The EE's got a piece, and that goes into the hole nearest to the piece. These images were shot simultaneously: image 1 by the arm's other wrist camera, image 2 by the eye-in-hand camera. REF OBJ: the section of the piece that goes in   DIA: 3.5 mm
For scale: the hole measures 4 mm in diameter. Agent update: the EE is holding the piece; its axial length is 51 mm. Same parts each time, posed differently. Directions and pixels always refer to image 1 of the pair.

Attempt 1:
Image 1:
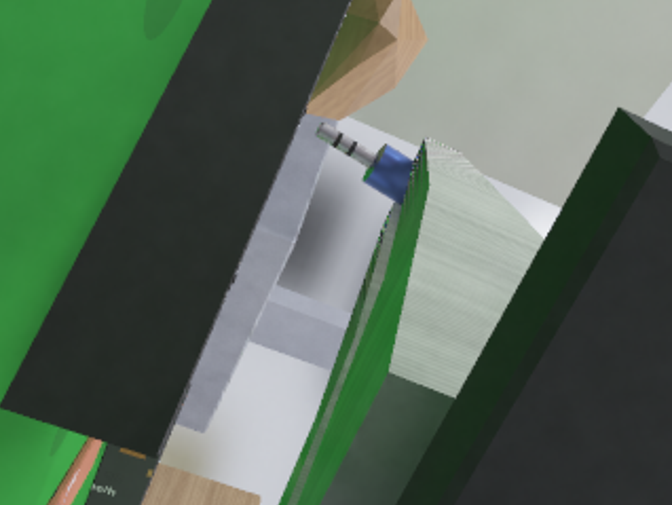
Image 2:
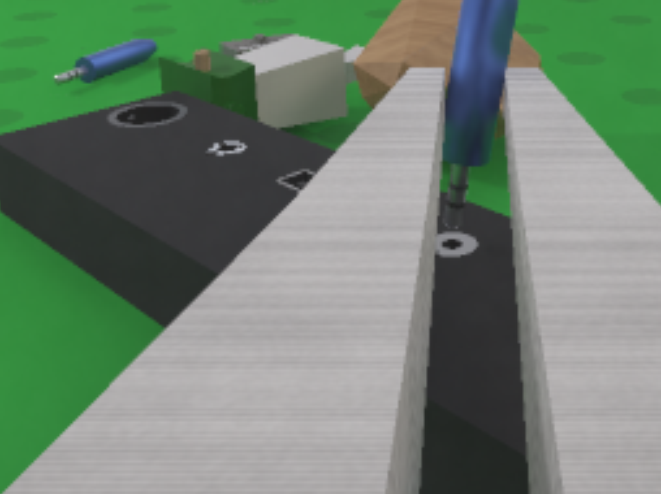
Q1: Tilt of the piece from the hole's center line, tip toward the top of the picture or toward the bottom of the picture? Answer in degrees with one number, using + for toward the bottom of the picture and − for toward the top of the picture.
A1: -9

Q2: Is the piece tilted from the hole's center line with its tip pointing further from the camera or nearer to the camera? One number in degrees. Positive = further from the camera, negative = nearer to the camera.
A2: -3
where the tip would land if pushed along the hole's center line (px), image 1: [300, 120]

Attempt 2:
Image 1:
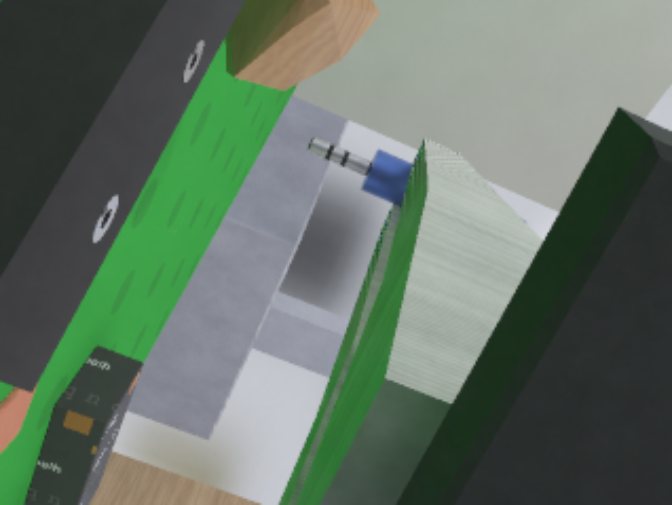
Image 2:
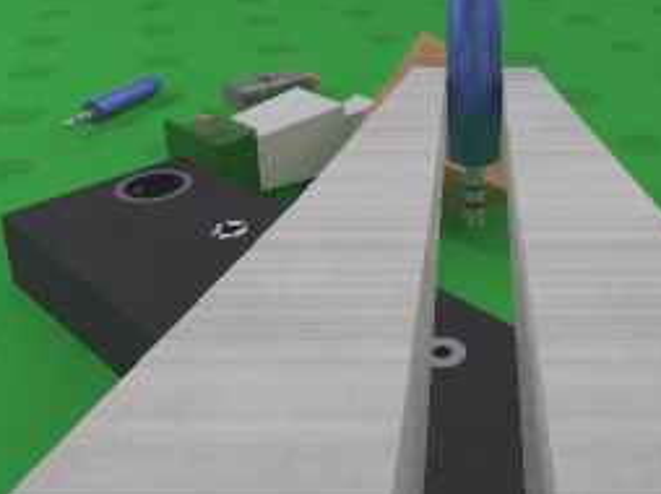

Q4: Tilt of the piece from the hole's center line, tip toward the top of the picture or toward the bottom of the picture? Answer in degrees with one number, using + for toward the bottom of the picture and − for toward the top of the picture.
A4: 0

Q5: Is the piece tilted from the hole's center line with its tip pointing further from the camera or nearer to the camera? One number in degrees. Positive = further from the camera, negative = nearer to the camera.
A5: 0
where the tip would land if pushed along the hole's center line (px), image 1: [183, 89]

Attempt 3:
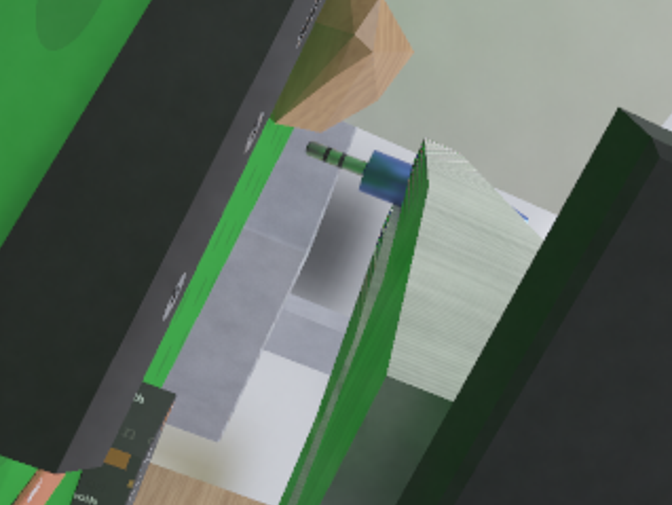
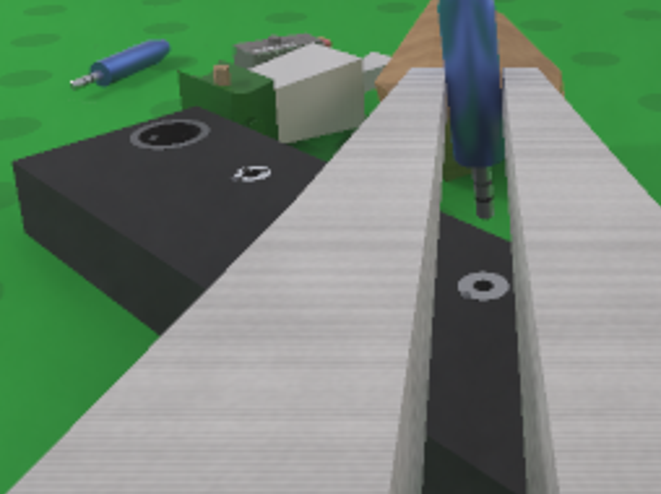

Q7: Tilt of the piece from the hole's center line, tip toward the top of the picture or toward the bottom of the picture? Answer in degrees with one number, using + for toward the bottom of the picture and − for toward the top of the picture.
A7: 2

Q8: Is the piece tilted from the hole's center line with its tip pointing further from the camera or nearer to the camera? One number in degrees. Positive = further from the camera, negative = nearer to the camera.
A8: 9
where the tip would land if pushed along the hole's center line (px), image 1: [259, 126]
